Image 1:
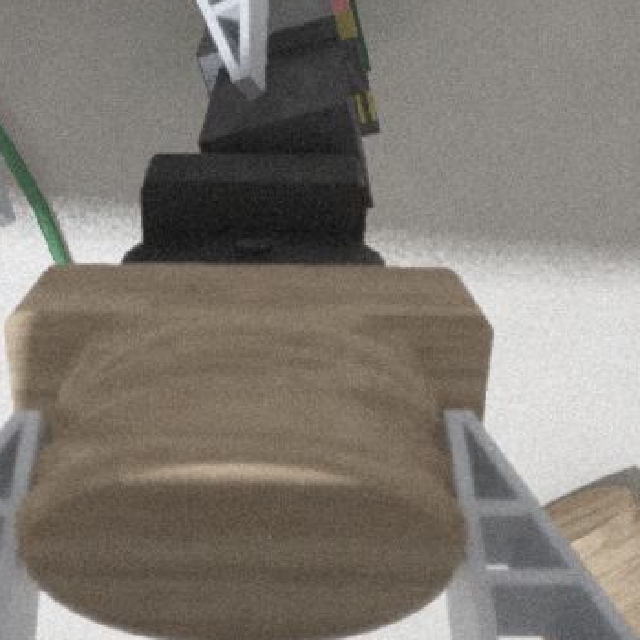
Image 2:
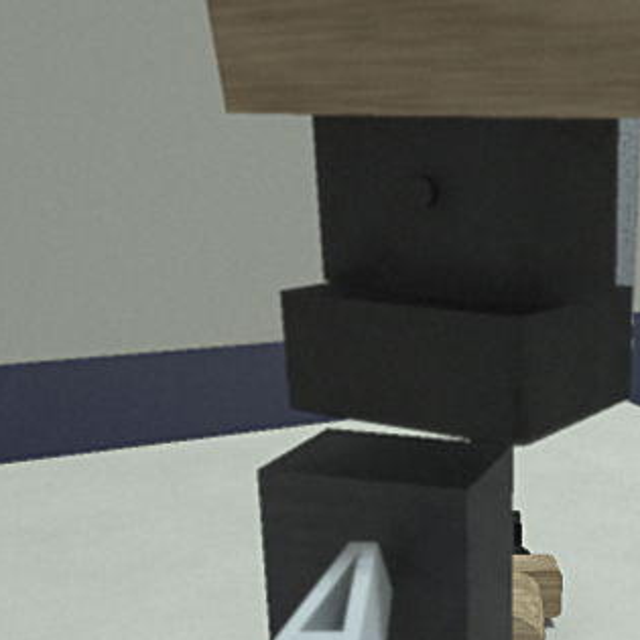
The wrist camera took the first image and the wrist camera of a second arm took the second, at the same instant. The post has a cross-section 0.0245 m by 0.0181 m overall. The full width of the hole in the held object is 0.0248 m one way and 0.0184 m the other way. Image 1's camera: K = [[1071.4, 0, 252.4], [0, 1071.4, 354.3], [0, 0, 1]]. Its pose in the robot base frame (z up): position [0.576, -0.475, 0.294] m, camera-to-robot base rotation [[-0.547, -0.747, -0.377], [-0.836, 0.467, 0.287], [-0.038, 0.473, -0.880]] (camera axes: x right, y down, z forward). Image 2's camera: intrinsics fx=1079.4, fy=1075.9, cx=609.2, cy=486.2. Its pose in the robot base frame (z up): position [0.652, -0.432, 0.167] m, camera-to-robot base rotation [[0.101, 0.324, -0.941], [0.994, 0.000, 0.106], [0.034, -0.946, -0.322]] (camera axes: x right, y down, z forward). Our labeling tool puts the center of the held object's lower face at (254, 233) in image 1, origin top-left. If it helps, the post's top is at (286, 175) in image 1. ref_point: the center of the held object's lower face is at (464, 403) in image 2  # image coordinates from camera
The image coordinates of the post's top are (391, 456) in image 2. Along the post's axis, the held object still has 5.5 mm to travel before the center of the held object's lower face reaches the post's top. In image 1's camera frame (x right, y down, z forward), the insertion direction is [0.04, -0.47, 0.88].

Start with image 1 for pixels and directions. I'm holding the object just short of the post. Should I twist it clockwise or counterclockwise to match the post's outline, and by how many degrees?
Counterclockwise, 16 degrees.

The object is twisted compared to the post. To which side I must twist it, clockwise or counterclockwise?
Counterclockwise

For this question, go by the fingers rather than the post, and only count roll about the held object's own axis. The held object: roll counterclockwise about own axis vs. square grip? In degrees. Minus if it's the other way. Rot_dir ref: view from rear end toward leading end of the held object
0

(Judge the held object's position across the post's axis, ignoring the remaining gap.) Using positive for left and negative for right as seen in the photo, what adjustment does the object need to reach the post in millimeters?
-4.6 mm

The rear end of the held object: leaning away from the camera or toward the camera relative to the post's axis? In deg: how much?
0 deg

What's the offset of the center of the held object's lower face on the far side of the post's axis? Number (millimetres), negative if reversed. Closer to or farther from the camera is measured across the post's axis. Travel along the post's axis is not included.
8.0

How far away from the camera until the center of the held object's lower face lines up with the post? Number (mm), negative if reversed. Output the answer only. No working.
-8.0
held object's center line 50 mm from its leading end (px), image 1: (247, 387)
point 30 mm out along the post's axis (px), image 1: (284, 247)
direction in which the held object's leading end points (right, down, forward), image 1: [0.02, -0.47, 0.88]
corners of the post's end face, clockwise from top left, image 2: (256, 469), (327, 427), (513, 444), (467, 490)
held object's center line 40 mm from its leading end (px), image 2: (454, 43)
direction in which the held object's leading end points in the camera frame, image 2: [-0.01, 0.95, 0.32]
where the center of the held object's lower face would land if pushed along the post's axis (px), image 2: (465, 447)
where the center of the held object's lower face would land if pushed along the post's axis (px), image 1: (255, 220)
